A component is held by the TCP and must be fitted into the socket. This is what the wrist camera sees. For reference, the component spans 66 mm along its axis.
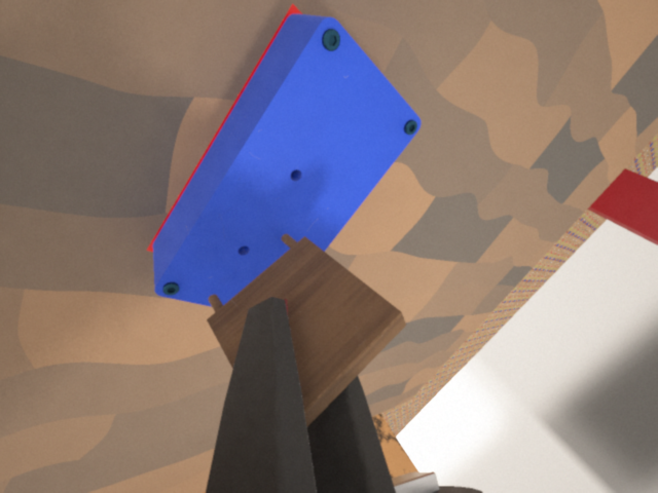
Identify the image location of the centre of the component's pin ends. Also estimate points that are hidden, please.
(249, 266)

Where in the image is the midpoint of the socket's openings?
(269, 214)

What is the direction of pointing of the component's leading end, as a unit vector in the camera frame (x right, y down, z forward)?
[-0.59, -0.44, 0.68]

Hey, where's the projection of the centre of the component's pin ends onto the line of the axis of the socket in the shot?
(272, 220)

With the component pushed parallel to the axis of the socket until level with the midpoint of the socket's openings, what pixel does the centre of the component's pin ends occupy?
(247, 260)

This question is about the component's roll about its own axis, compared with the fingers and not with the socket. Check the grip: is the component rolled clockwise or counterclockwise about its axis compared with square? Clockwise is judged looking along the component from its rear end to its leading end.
Clockwise

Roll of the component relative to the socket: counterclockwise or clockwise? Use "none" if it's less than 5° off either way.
Clockwise

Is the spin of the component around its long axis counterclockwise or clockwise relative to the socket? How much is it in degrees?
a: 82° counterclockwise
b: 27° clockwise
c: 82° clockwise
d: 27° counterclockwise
b

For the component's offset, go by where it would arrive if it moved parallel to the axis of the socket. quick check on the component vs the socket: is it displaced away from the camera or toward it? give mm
away from the camera, 17 mm

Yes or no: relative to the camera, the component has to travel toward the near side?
Yes

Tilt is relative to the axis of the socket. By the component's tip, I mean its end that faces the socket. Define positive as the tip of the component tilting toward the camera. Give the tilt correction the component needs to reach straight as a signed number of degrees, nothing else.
2

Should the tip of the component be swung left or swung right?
It should be swung right.

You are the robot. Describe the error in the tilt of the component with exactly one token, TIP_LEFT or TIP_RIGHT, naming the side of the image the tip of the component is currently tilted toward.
TIP_LEFT

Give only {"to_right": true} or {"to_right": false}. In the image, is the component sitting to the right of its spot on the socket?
{"to_right": false}
